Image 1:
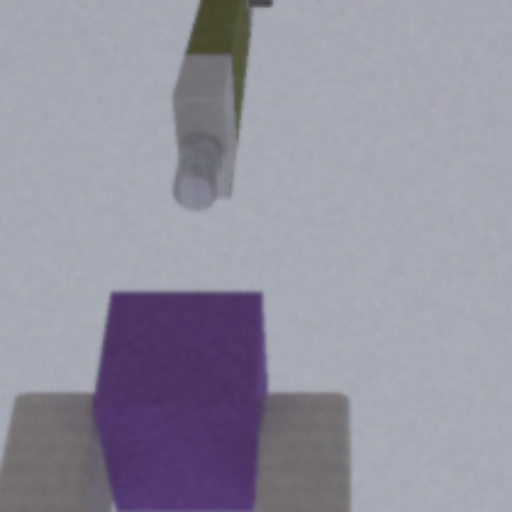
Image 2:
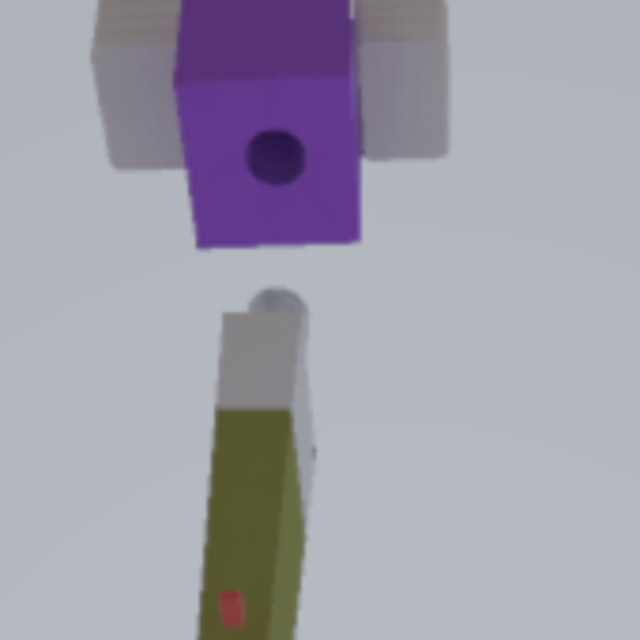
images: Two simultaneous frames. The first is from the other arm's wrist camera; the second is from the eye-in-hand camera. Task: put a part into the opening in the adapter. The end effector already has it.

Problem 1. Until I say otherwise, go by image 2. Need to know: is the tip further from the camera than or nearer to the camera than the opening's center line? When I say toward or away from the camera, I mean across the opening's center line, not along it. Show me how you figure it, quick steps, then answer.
Image 2: tip at (278, 312), opening at (275, 158)
Image 1: tip at (194, 193), opening at (187, 342)
Let g be the gap along the axis, d the offset away from image 2's camera, and s the offset to the right in image 2
s ≈ 0.8 mm
In image 2 it looks 12.0 mm out along the axis: 0.54 g + 0.84 d = 12.0
In image 1 it looks 17.6 mm out along the axis: 0.72 g - 0.67 d - 0.2 s = 17.6
Solving: g = 23.8 mm, d = -1.0 mm
=> nearer

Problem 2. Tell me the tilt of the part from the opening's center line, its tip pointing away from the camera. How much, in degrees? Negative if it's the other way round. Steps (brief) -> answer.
If it were straight, the part would be seen about 37° from end-on
It's seen about 40° from end-on
Its rear end leans 40 - 37 = 3° further from the camera, so its tip points nearer to the camera
=> -3

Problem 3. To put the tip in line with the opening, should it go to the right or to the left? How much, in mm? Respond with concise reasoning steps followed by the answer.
Tip at (278, 312), opening at (275, 158)
Gap along the axis ≈ 23.8 mm
Pushed straight in, it lands at (284, 146)
Its miss has a component of 8.4 px to the right
Scale that way ≈ 11.0 px/mm
Offset = 8.4 / 11.0 = 0.8 mm
=> 0.8 mm left

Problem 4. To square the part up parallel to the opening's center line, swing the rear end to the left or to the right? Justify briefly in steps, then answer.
Tip at (278, 312)
30 mm back along its center line: (252, 577)
If it were straight, that would be at (268, 565)
The difference has a component of 15.2 px to the left
At about 13.32 px/mm, that's 15.2 / 13.32 = 1.1 mm
Its rear end leans asin(1.1 / 30) = 2° that way, so its tip points to the right
=> right
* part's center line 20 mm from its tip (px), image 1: (212, 100)
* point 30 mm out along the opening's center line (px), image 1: (205, 168)
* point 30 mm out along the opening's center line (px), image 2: (266, 371)
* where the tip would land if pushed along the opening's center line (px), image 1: (178, 335)
